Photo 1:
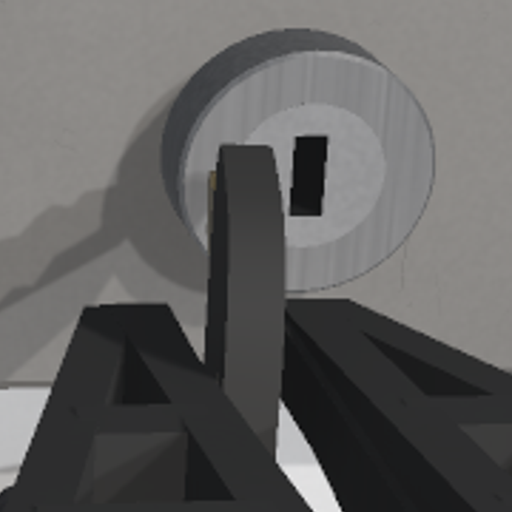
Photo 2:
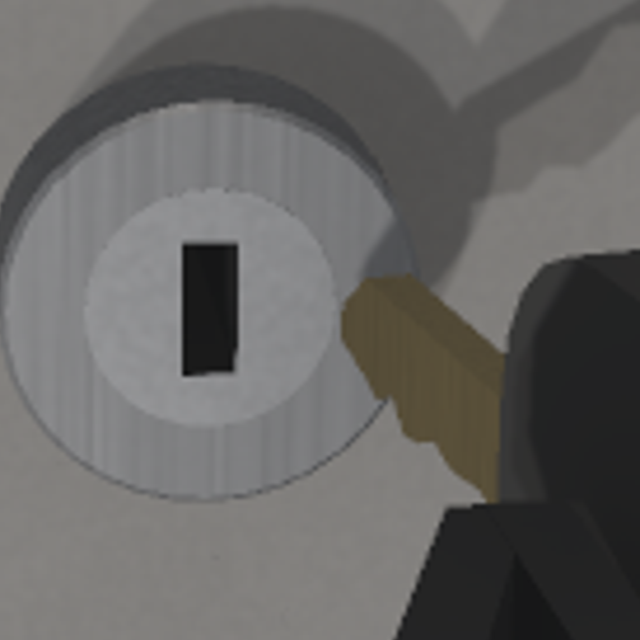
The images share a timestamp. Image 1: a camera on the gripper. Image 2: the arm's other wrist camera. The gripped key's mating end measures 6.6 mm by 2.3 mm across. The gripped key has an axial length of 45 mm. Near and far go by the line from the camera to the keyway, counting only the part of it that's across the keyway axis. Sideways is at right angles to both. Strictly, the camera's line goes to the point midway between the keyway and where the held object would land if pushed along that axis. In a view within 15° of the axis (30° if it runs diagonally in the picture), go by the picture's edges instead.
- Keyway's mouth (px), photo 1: (308, 176)
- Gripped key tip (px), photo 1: (222, 182)
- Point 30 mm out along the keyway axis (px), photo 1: (438, 328)
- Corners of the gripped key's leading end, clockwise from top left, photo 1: (208, 170), (237, 171), (236, 194), (207, 193)
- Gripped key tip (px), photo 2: (363, 318)
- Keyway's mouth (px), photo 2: (210, 308)
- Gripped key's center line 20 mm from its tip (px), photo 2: (531, 474)
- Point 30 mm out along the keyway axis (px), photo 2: (292, 565)
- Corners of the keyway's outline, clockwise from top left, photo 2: (182, 242), (238, 240), (236, 374), (181, 375)
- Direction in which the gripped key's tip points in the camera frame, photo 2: [-0.23, -0.31, 0.92]
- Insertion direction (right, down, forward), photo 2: [-0.01, -0.32, 0.95]
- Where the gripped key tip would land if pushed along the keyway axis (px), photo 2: (358, 308)
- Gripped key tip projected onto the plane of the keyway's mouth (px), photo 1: (217, 176)

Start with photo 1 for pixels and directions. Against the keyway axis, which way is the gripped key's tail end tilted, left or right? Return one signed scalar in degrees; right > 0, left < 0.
-12

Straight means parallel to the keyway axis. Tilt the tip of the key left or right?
Left
